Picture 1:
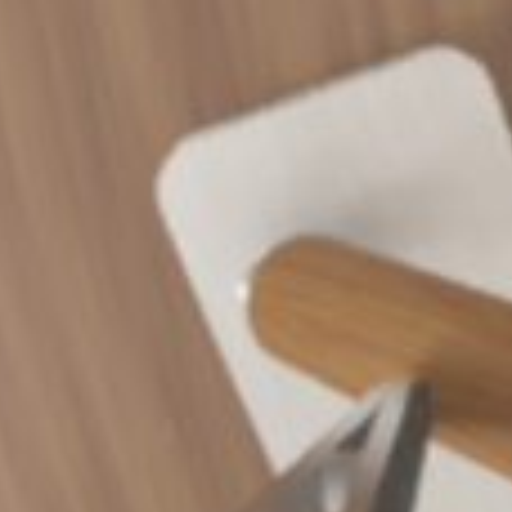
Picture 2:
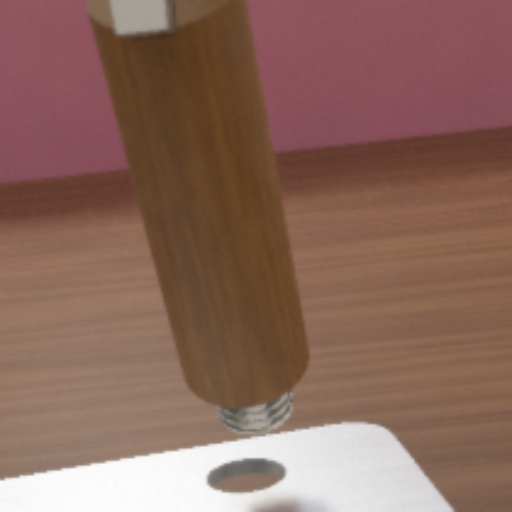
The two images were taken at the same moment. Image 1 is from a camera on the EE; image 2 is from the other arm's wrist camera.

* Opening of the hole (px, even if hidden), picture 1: (291, 283)
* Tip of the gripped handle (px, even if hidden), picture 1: (275, 285)
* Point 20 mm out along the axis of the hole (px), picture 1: (291, 309)
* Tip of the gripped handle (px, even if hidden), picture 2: (256, 407)
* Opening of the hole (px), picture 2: (245, 475)
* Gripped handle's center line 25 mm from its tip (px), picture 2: (236, 319)
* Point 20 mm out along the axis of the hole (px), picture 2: (235, 384)
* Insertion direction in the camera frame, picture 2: [0.11, 0.93, 0.36]
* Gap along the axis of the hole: 13.7 mm
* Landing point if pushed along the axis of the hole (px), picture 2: (262, 468)
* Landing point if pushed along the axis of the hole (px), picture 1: (276, 268)
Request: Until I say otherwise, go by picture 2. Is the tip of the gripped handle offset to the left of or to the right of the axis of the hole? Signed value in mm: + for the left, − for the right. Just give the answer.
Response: -3.6
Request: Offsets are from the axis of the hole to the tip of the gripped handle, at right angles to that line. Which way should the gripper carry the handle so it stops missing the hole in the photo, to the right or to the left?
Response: It should carry it to the left.
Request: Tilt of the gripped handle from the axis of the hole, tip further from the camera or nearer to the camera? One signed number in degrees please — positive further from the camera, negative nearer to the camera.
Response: 26
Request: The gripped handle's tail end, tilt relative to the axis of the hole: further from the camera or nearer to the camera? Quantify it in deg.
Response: Nearer, 26°
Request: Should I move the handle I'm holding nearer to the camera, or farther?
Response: I should move it nearer.
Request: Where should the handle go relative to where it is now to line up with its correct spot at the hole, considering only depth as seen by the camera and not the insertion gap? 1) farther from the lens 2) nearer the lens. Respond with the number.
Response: 2
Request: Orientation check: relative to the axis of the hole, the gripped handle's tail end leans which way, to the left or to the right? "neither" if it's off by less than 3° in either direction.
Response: Left
